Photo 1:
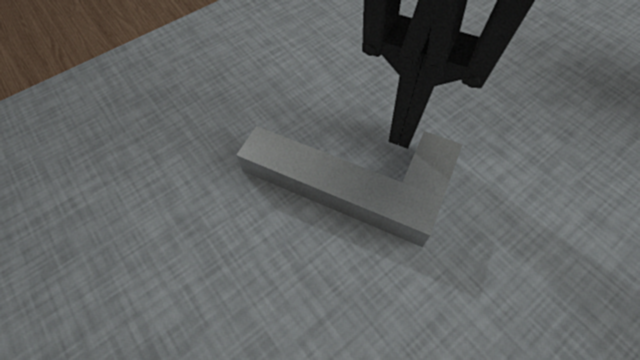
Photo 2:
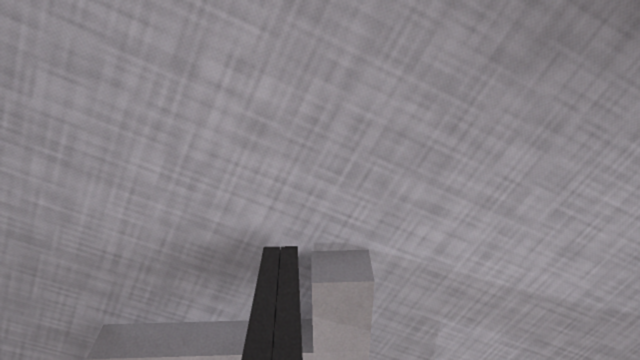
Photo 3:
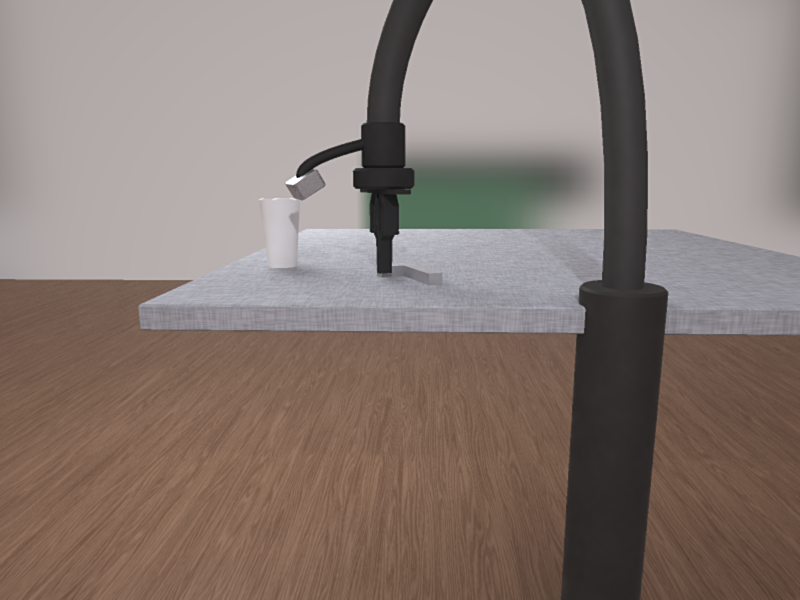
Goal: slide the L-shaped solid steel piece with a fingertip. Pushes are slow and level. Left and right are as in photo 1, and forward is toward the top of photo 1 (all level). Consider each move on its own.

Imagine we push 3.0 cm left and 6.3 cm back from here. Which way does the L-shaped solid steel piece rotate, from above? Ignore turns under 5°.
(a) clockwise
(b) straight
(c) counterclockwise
a

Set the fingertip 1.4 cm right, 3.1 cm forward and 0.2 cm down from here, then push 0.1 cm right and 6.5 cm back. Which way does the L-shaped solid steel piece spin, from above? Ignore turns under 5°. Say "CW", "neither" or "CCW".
CW

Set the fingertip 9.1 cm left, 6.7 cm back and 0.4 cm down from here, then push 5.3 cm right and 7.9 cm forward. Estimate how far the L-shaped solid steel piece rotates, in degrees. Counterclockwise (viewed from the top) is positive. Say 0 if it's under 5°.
-50

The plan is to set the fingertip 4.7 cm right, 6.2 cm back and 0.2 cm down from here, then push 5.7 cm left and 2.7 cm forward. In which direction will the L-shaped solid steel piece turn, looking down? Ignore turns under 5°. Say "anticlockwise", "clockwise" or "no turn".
no turn

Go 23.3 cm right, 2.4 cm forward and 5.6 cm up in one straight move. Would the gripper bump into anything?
Yes

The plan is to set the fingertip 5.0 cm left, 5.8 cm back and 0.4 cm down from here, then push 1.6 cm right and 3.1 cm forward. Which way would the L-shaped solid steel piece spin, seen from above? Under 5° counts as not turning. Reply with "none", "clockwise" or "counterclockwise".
clockwise

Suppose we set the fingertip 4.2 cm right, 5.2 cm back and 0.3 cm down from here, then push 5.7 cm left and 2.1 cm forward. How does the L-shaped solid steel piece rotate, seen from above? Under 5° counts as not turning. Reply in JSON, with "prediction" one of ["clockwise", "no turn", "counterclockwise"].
{"prediction": "no turn"}

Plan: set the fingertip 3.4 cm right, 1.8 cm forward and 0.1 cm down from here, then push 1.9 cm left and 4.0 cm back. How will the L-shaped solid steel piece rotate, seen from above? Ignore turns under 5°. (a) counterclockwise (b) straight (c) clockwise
c

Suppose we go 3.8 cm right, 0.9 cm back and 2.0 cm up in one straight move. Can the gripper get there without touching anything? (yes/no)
no

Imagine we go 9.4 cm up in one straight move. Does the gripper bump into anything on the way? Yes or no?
No
